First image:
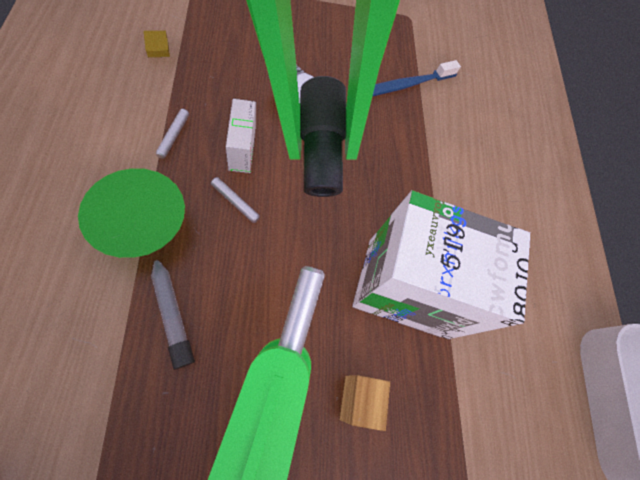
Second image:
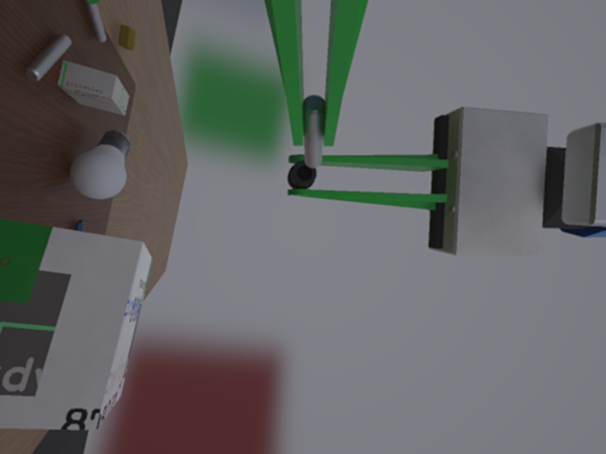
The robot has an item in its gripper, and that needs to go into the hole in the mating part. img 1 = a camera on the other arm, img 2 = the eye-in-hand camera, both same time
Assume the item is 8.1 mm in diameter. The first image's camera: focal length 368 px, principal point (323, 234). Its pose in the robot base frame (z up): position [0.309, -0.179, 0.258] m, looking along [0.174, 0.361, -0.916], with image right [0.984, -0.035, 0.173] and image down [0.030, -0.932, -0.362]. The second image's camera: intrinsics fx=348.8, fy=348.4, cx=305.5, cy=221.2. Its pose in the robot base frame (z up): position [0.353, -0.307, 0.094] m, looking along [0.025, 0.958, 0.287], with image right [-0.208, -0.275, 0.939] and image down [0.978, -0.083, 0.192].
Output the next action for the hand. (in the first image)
Swing the item's back end 17 degrees to the right and 6 degrees nearer to the camera, pivoting on its leading end. Shift the item 0.31 cm to the right and 0.19 cm further from the camera. Then push it straight in.
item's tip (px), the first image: (314, 268)
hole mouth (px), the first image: (323, 191)
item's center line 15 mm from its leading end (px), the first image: (301, 311)
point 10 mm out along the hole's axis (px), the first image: (323, 219)
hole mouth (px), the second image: (304, 172)
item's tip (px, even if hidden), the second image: (313, 161)
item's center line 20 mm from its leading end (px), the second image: (313, 141)
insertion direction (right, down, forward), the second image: [-0.08, -0.04, 1.00]
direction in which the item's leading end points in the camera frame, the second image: [0.01, 0.25, 0.97]
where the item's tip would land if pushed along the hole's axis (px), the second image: (308, 167)
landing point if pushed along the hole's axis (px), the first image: (314, 190)
